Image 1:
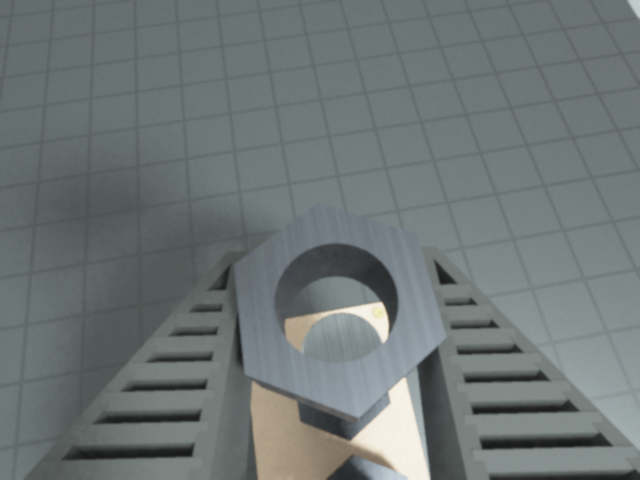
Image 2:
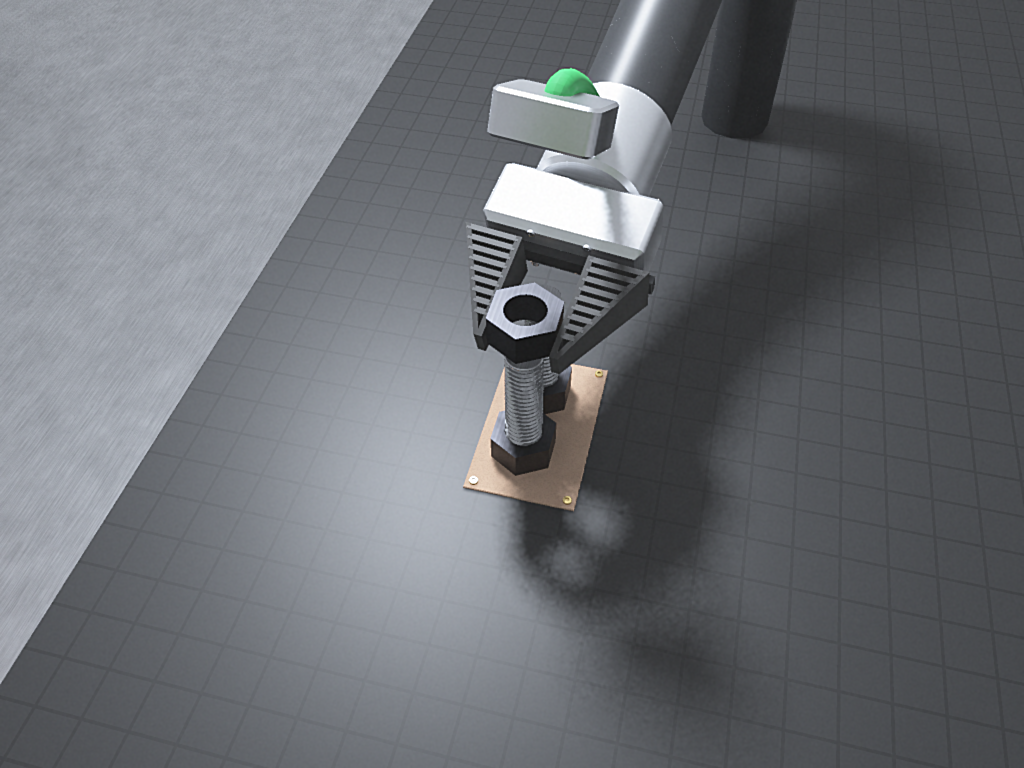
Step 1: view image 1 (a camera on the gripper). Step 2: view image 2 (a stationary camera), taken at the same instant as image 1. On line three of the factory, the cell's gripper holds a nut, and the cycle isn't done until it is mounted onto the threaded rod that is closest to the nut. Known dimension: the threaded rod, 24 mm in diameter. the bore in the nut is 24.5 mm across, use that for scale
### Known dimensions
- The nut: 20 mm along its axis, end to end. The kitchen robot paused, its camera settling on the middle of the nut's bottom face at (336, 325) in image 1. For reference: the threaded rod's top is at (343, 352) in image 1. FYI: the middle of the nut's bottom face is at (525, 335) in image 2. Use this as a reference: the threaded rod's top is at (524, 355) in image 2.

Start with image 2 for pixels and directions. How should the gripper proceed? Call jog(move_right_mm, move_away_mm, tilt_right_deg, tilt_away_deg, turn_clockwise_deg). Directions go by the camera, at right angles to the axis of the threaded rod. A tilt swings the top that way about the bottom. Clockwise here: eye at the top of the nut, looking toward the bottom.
jog(-0.6, 3.2, 0, 0, 0)
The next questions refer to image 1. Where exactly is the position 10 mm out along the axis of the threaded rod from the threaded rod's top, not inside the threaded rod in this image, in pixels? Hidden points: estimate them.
(343, 344)
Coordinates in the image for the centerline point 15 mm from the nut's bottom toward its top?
(336, 307)
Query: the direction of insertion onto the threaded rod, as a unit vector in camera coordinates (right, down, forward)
[0.01, 0.40, 0.92]
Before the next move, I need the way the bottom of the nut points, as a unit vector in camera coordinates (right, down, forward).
[0.01, 0.40, 0.92]
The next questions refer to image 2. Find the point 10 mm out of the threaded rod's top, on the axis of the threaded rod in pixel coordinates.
(524, 343)
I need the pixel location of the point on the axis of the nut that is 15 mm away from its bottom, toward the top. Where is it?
(525, 316)
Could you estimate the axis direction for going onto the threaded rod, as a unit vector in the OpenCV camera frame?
[0.01, 0.64, 0.76]
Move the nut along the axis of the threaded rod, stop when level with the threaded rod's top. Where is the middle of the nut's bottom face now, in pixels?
(525, 359)
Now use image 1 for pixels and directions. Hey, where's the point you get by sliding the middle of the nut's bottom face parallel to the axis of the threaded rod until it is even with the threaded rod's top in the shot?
(336, 342)
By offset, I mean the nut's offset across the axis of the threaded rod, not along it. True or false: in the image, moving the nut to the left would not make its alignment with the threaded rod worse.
False
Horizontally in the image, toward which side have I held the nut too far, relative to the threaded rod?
The left.
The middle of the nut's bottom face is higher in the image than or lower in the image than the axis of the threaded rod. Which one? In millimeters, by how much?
Higher, 3 mm
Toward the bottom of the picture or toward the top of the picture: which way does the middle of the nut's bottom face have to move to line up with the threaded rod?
Down
